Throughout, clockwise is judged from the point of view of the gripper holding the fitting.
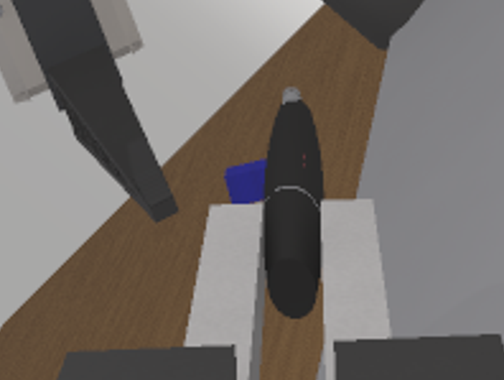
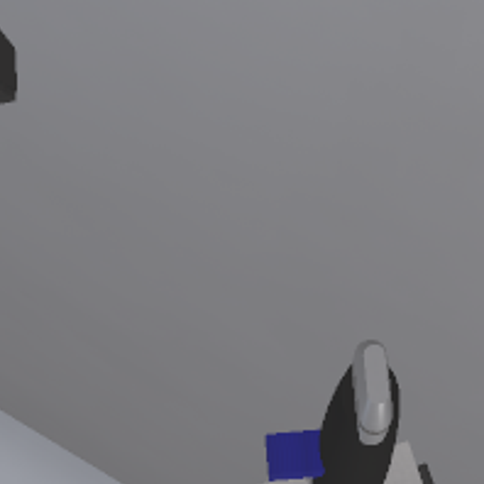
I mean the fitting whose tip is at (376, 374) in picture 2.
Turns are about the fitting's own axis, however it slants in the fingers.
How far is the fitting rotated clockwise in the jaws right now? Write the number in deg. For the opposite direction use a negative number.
-12

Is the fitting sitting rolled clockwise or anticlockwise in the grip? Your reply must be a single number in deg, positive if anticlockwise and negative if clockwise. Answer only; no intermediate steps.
12
